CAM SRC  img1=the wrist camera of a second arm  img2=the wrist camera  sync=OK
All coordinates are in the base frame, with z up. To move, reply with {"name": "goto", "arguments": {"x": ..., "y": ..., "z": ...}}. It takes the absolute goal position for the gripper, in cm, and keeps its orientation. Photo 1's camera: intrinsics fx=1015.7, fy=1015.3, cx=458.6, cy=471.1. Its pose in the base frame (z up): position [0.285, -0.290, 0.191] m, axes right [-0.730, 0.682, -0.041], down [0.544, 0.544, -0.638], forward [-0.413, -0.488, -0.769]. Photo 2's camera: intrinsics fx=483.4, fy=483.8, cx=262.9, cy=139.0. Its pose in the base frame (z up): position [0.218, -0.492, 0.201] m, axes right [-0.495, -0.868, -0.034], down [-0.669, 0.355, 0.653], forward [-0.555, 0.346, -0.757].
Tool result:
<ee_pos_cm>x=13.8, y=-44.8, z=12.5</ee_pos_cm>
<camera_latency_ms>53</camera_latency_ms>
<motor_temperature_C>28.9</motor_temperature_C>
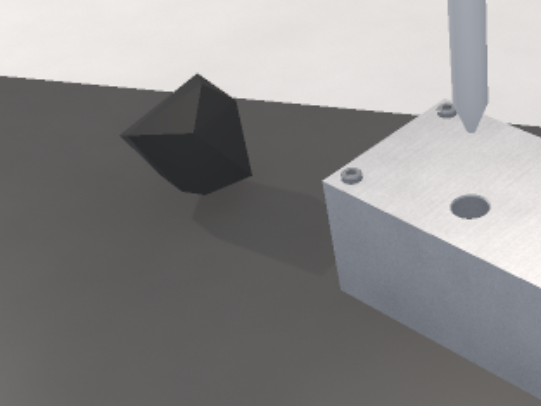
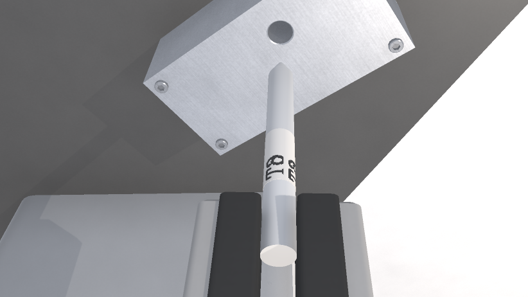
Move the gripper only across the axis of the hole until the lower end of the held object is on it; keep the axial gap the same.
{"name": "goto", "arguments": {"x": 13.9, "y": -44.8, "z": 12.5}}
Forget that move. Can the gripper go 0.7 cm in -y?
{"name": "goto", "arguments": {"x": 13.8, "y": -45.5, "z": 12.5}}
